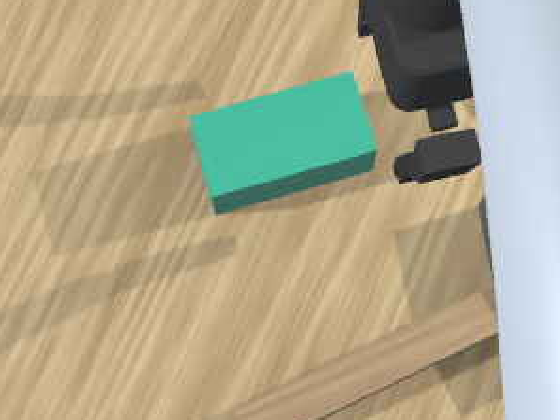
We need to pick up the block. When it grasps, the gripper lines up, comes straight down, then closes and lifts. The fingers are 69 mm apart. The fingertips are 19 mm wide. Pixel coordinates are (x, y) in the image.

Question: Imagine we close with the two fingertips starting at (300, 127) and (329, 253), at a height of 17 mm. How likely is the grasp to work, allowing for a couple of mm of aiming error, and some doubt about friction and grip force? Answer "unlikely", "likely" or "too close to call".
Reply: unlikely
